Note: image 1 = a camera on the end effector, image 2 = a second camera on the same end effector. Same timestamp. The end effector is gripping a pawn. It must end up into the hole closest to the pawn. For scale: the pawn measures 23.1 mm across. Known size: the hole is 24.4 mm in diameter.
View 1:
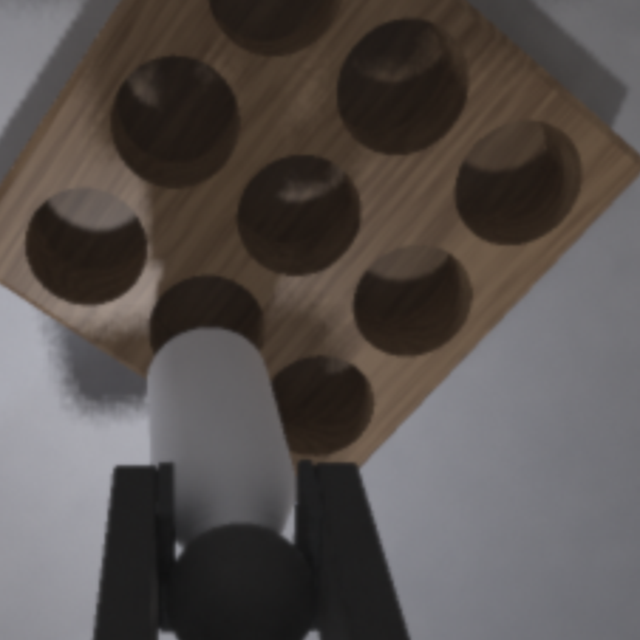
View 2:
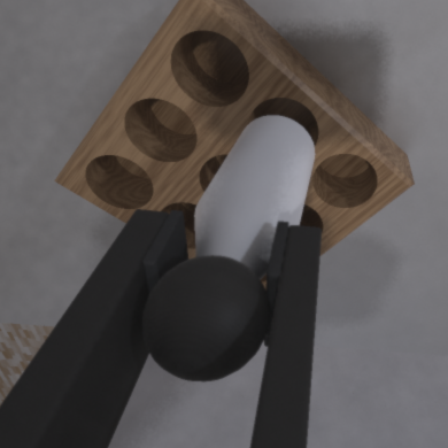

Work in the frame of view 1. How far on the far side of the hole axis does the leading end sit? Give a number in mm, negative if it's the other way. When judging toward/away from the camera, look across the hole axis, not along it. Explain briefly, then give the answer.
View 1: leading end at [207, 381], hole at [206, 331]
View 2: leading end at [277, 150], hole at [283, 131]
Let g be the gap along the axis, d the offset away from view 1's camera, and s the offset to the right in view 1
s ≈ -0.4 mm
In view 1 it looks 9.6 mm out along the axis: 0.39 g + 0.92 d = 9.6
In view 2 it looks 6.1 mm out along the axis: 0.46 g - 0.86 d + 0.21 s = 6.1
Solving: g = 18.4 mm, d = 2.6 mm
=> +2.6
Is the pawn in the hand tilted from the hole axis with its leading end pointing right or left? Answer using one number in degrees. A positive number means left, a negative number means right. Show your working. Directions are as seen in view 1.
Leading end at [207, 381]
50 mm back along its center line: [231, 536]
If it were straight, that would be at [214, 525]
The difference has a component of 16.3 px right
At about 6.71 px/mm, that's 16.3 / 6.71 = 2.4 mm
Its rear end leans asin(2.4 / 50) = 3° that way, so its leading end points left
=> +3
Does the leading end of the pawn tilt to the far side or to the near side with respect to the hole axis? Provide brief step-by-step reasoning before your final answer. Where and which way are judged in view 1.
Leading end at [207, 381]
50 mm back along its center line: [231, 536]
If it were straight, that would be at [214, 525]
The difference has a component of 11.3 px to the far side
At about 5.55 px/mm, that's 11.3 / 5.55 = 2.0 mm
Its rear end leans asin(2.0 / 50) = 2° that way, so its leading end points to the near side
=> Near side
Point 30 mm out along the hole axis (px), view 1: [210, 395]
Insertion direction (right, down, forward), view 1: [0.00, -0.48, 0.88]
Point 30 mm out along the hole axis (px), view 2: [270, 177]
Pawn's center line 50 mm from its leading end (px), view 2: [232, 260]
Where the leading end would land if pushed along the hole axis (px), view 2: [284, 124]
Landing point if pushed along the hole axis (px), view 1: [205, 343]
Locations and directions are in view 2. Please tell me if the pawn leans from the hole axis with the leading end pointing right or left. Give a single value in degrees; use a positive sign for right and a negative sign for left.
+3
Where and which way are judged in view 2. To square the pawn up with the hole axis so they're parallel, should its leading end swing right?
No
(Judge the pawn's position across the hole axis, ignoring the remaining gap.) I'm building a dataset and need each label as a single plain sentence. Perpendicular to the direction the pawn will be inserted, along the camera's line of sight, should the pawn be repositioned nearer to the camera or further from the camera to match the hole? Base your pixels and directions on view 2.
It should be repositioned further from the camera.
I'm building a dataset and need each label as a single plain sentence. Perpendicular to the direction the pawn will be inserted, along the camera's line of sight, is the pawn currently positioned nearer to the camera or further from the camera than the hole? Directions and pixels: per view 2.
It is positioned nearer to the camera.
